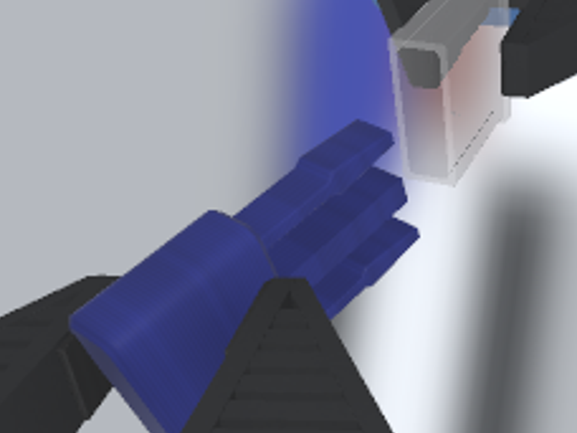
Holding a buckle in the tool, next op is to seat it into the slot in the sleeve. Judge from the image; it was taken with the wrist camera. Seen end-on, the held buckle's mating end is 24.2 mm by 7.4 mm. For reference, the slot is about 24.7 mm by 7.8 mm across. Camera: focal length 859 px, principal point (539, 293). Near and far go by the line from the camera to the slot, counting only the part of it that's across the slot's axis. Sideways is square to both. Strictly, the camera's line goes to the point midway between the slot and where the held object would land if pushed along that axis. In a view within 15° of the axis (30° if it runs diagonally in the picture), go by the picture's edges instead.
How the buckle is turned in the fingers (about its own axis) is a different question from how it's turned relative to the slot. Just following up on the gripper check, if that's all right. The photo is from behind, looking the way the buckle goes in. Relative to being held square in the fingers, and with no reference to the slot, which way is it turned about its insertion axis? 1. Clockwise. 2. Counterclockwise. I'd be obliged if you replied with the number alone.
2

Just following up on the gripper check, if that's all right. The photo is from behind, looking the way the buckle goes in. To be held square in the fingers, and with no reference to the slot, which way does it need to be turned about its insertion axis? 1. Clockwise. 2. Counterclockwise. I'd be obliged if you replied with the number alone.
1

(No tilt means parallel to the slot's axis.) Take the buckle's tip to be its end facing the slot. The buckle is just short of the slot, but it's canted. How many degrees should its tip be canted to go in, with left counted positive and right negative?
+9°

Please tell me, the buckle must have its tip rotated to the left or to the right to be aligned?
To the left.

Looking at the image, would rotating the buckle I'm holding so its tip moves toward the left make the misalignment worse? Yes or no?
No

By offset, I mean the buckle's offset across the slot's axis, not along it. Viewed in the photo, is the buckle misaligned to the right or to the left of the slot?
Right

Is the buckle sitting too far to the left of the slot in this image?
No

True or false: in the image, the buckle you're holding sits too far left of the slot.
False

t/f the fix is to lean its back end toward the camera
true

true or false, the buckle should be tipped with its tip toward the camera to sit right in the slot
false
